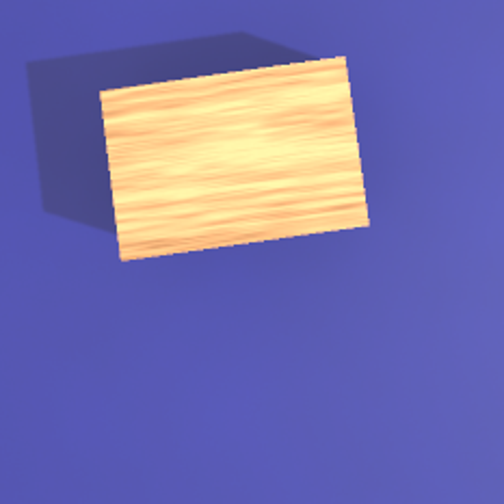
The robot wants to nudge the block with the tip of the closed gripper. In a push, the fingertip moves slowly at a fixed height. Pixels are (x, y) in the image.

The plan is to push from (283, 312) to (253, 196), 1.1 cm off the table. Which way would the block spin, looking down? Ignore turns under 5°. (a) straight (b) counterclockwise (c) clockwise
a
